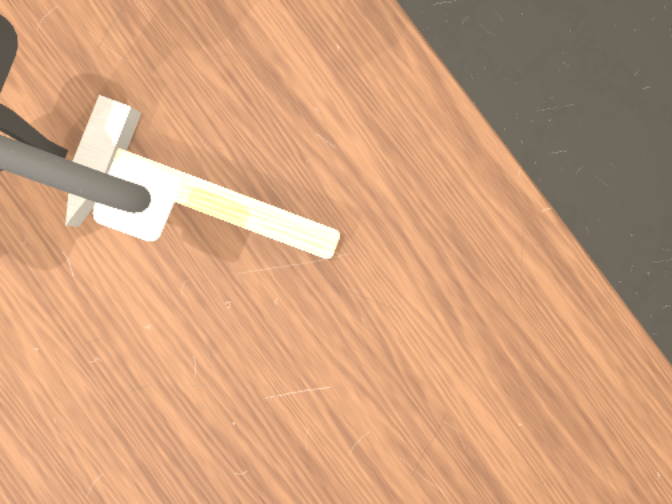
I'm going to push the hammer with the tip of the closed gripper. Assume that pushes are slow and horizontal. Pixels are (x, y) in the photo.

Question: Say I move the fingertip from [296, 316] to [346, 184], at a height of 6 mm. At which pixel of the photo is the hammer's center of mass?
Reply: [114, 158]

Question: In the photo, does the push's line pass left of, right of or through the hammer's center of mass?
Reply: Right of it

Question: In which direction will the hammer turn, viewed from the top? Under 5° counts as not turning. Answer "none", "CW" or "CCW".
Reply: CCW
